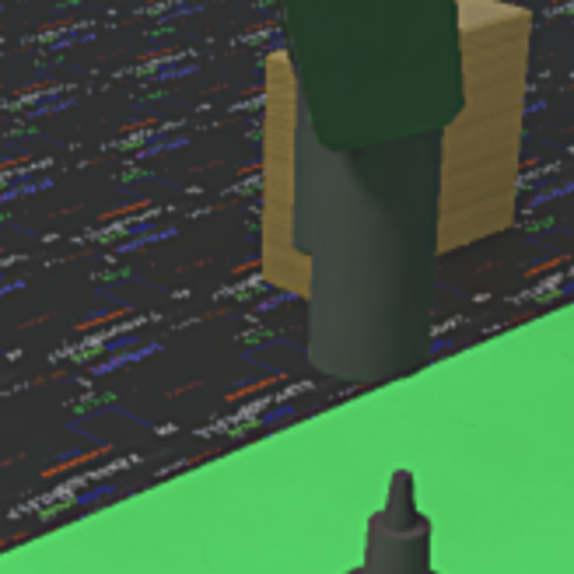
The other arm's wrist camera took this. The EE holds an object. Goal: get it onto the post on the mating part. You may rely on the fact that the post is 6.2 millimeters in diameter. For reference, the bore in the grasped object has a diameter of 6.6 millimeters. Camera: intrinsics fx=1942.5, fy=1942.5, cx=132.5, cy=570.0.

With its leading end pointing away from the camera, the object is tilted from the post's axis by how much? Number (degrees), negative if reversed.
-2.0
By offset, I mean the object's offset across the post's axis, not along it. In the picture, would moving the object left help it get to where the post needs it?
No
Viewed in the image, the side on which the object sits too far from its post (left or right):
Left
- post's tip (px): (402, 474)
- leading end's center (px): (368, 360)
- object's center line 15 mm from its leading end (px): (376, 187)
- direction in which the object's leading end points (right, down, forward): [0.02, 0.87, 0.49]
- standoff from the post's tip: 11 mm
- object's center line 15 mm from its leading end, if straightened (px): (377, 189)
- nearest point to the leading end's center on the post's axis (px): (409, 360)
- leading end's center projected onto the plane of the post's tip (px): (363, 473)
